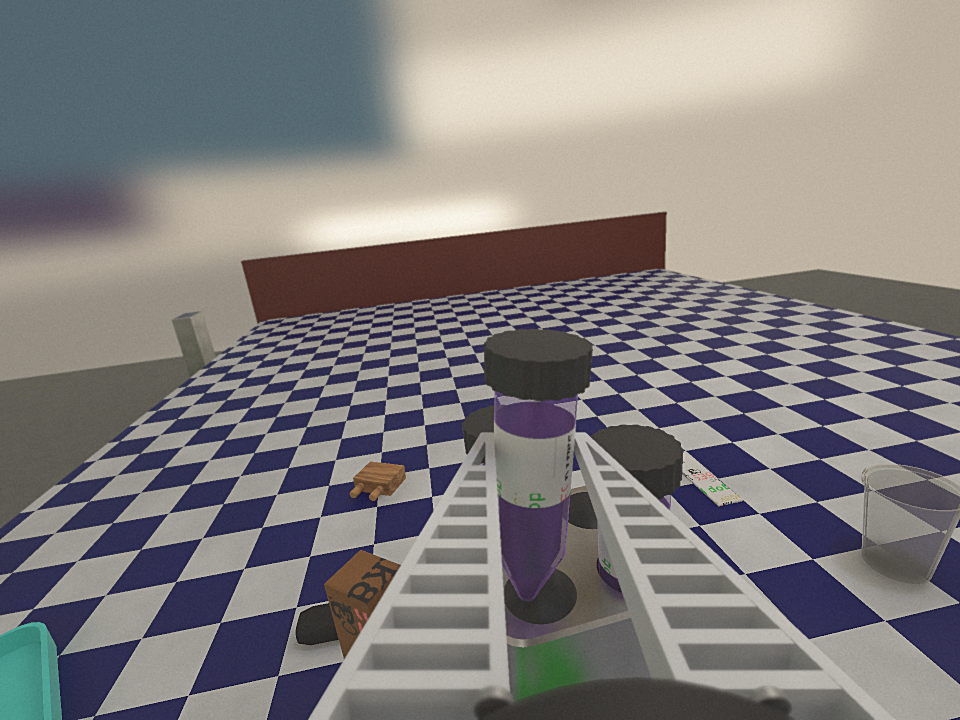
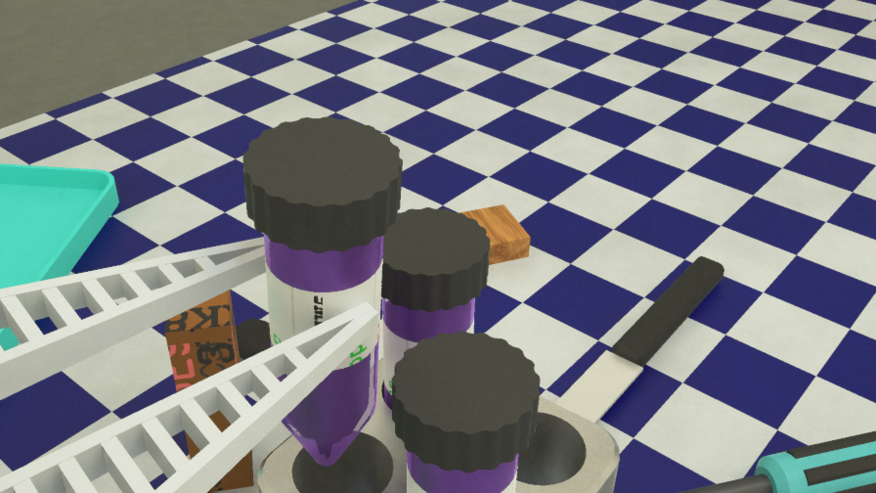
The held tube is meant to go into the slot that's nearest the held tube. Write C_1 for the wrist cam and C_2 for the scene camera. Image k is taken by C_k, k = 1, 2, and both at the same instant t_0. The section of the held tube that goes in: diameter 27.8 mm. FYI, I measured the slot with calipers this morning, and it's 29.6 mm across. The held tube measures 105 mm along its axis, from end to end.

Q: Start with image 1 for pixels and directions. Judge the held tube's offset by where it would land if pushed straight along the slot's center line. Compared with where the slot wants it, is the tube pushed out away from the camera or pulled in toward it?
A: Pulled in

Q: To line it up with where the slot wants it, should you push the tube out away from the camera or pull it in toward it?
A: Push out

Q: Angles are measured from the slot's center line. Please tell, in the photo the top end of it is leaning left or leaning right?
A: right

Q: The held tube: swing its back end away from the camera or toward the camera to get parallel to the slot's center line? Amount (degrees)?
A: 0.6° away
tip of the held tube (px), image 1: (526, 594)
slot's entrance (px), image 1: (539, 592)
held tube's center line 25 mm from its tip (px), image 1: (529, 543)
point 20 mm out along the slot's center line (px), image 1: (536, 552)
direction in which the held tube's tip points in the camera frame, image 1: [0.00, 0.94, 0.34]
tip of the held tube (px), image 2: (326, 456)
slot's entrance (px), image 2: (343, 467)
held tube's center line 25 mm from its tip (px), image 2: (325, 399)
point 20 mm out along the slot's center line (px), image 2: (340, 418)
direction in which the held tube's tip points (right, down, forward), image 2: [-0.07, 0.77, 0.64]
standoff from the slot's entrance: 2 mm
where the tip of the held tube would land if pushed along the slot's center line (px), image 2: (326, 460)
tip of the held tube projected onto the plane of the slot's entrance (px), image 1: (527, 597)

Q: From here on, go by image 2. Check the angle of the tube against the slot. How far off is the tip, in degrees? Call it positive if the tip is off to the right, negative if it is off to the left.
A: -2.4°

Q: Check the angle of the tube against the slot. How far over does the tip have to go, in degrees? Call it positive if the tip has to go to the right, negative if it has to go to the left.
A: +2.4°

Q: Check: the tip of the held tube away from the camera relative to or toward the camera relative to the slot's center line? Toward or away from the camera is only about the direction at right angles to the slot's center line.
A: away

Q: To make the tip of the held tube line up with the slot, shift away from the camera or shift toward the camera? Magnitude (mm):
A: 3 mm toward
